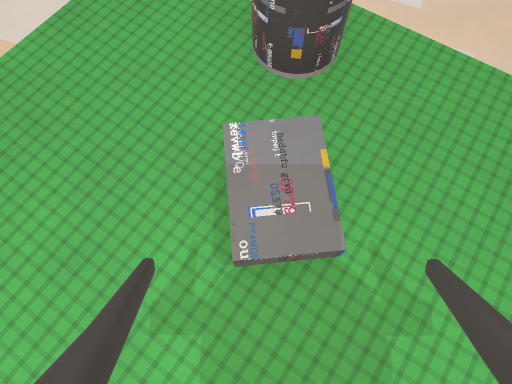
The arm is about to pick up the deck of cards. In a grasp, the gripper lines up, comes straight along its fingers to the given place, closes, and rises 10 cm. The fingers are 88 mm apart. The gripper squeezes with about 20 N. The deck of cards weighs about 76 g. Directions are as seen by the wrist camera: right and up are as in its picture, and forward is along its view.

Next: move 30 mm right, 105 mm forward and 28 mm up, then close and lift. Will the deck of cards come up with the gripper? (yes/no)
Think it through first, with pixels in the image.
Open fingertips: (250, 185) and (391, 185)
Their height above the table: 4 mm
Way in: a finger hits the deck of cards at (248, 202).
Answer: no

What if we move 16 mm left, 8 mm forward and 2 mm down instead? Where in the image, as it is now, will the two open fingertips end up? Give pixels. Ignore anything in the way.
(115, 265) and (369, 265)

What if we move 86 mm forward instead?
(198, 233) and (352, 233)

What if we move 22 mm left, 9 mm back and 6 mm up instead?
(70, 250) and (366, 251)

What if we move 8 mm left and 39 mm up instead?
(128, 144) and (399, 144)
